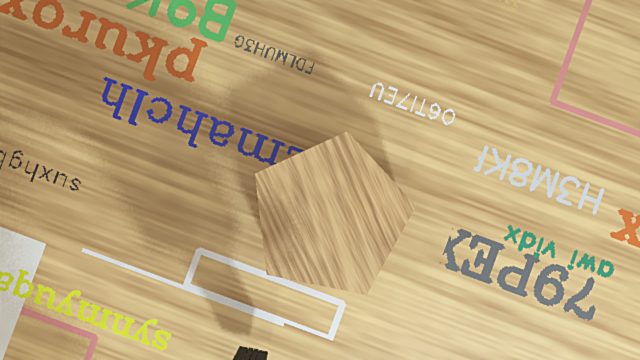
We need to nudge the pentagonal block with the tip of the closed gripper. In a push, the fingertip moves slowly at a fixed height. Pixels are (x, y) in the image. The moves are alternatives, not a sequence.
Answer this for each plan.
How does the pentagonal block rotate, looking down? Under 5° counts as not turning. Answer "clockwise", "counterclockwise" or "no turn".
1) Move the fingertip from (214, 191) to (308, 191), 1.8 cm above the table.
clockwise
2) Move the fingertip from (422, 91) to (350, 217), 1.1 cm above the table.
clockwise
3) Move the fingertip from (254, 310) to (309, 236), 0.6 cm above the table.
no turn
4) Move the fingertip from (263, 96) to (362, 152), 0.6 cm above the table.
clockwise
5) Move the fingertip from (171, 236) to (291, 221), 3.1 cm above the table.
no turn
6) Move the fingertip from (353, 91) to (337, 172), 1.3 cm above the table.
no turn
